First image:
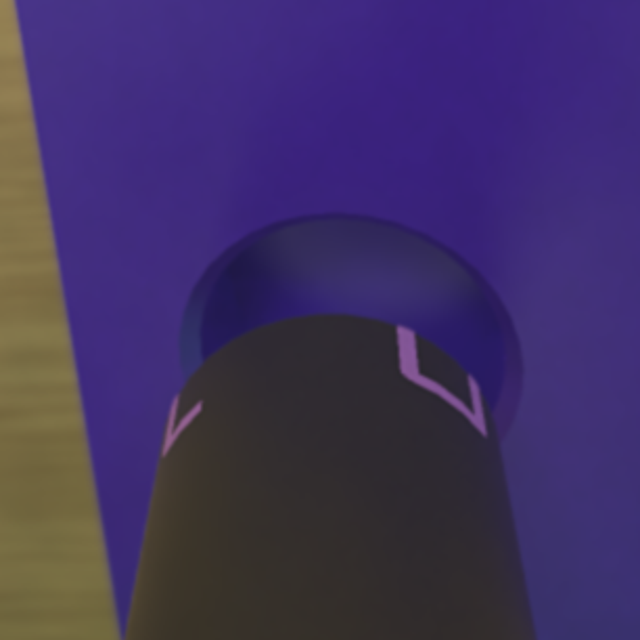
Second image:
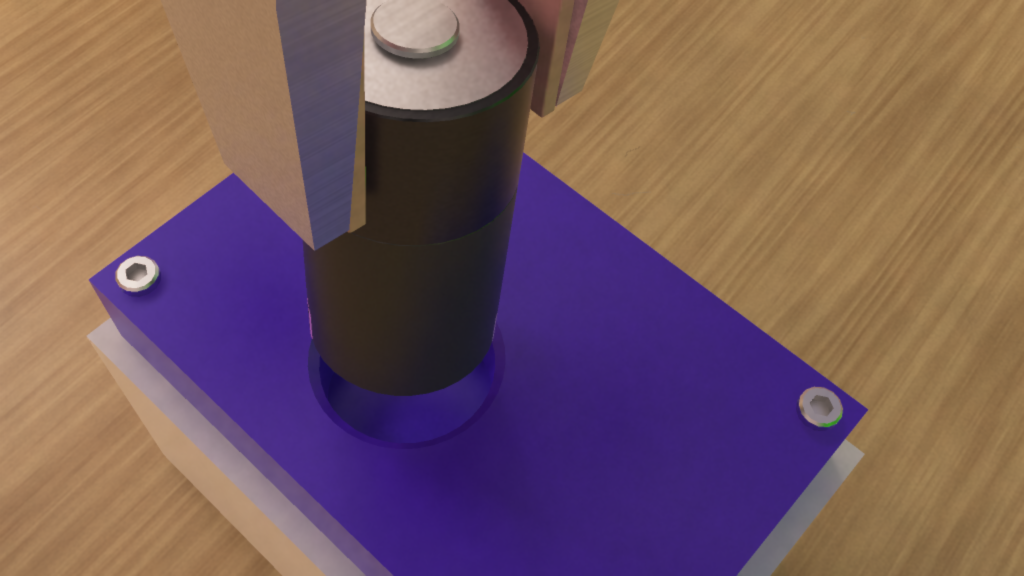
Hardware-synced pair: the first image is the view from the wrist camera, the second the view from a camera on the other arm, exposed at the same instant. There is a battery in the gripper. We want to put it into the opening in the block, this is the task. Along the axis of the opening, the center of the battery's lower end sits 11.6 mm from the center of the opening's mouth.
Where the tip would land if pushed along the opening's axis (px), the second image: (406, 356)
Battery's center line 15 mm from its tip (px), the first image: (330, 612)
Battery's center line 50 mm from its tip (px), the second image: (414, 31)

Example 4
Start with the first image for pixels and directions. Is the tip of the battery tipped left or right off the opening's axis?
Left

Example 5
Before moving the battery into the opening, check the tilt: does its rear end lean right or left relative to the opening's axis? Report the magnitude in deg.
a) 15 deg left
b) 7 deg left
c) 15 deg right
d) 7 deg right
d
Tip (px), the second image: (403, 318)
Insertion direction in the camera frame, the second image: [-0.05, 0.51, 0.86]
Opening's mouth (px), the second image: (407, 356)
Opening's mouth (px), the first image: (348, 365)
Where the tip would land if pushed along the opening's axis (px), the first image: (348, 363)
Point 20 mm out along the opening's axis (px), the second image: (401, 288)

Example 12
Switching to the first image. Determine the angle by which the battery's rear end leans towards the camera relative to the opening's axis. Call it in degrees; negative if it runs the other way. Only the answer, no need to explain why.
4

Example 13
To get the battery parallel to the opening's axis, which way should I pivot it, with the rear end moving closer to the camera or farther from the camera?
Farther
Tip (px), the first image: (330, 459)
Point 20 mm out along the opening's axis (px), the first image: (314, 545)

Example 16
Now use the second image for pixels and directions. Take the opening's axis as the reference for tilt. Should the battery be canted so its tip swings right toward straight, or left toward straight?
Right
